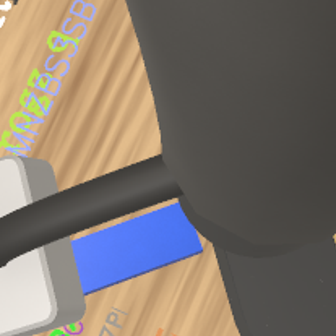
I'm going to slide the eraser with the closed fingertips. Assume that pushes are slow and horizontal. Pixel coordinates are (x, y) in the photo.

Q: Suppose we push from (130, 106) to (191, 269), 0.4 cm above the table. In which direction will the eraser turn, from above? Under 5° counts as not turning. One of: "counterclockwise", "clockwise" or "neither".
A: clockwise
